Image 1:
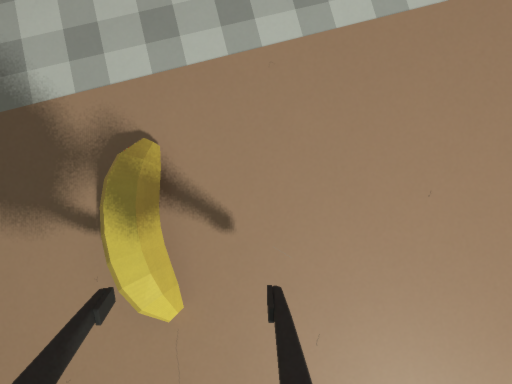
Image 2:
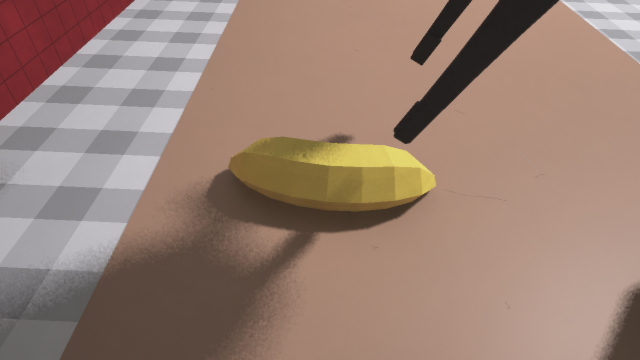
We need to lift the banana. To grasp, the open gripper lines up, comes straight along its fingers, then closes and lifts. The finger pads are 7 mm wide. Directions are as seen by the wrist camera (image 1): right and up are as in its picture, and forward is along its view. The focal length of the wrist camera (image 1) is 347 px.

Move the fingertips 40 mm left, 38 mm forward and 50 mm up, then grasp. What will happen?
It's held firmly, and lifts cleanly.
